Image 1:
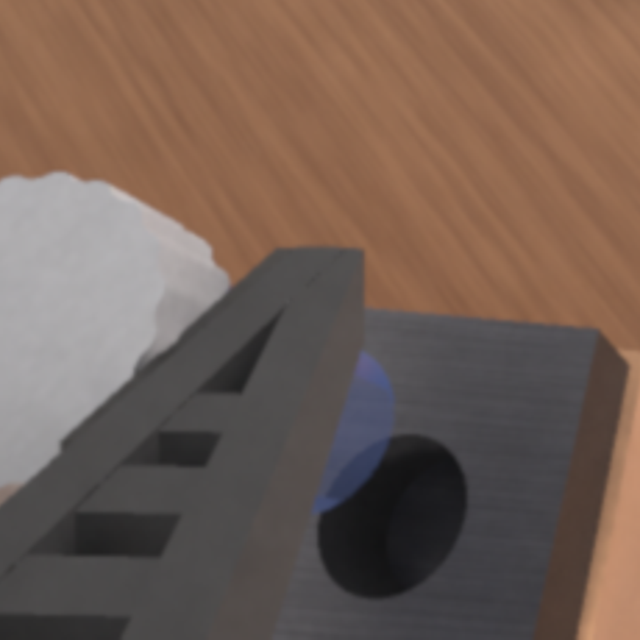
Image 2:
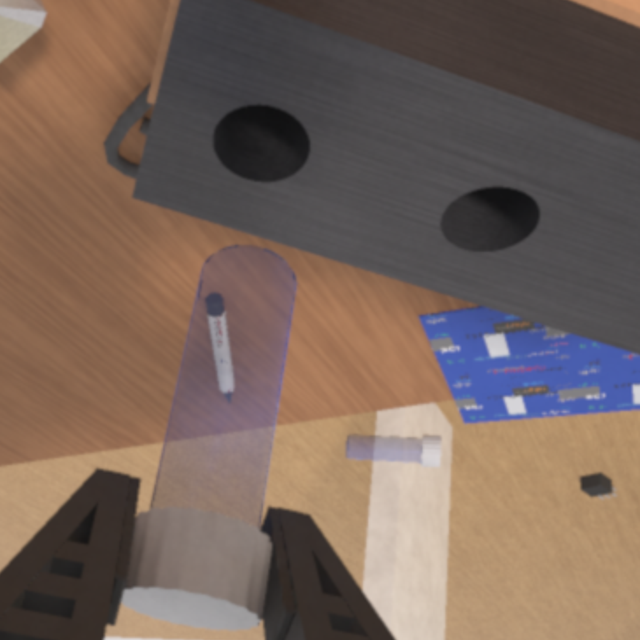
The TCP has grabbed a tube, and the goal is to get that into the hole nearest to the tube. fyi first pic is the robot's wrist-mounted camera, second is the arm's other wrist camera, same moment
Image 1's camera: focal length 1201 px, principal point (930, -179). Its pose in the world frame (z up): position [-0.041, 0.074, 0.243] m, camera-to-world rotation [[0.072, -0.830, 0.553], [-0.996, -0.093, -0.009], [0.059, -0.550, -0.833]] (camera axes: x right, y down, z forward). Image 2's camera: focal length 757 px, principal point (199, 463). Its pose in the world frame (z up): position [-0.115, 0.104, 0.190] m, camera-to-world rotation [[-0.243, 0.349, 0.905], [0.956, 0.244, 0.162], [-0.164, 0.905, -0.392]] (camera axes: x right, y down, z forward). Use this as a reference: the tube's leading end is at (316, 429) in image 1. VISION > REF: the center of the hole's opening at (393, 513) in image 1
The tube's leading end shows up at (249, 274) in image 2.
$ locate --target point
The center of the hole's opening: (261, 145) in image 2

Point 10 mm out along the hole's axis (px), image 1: (358, 506)
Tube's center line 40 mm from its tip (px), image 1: (72, 354)
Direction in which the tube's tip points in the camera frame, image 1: [-0.07, 0.54, 0.84]
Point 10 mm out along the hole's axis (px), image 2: (251, 199)
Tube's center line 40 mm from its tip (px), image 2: (199, 544)
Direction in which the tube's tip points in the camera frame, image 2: [0.17, -0.90, 0.41]
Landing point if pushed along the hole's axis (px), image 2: (266, 176)
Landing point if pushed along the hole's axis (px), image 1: (383, 452)
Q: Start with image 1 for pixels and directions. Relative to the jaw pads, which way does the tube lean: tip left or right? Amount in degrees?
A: Left, 1 degree
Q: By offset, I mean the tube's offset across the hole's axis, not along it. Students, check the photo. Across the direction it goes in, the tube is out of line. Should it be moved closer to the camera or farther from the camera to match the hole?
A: Closer
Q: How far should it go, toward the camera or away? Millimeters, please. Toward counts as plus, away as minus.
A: +3.3 mm
